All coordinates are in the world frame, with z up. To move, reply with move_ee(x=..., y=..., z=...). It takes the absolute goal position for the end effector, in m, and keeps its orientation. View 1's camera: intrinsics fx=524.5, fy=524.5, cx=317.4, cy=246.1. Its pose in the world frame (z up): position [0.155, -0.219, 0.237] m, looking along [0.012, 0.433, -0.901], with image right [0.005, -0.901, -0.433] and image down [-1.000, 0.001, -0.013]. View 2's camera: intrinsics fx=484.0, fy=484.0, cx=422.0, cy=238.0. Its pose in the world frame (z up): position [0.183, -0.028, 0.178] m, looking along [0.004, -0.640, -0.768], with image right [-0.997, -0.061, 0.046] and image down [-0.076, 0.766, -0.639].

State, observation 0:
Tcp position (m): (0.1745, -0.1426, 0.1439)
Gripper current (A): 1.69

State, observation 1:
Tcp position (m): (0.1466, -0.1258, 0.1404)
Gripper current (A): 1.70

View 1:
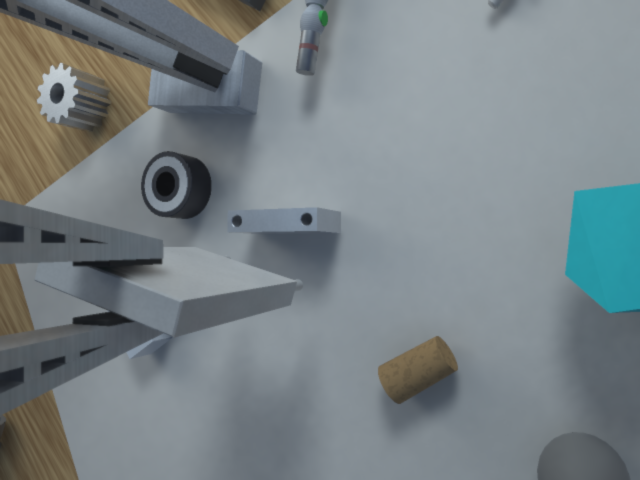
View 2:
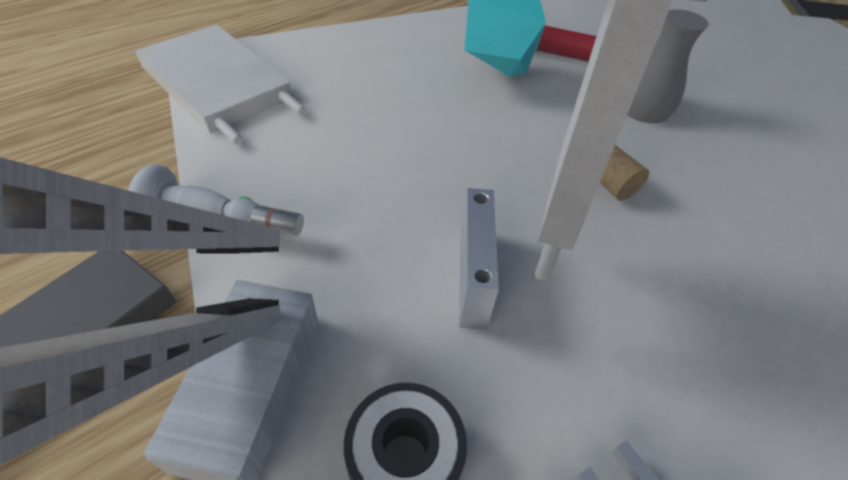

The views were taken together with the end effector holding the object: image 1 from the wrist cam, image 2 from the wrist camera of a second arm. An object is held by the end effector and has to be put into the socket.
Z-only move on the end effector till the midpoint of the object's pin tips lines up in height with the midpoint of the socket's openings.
move_ee(x=0.1466, y=-0.1258, z=0.1383)
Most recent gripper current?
1.70 A
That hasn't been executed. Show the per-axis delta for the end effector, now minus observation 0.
(-0.0279, 0.0168, -0.0035)
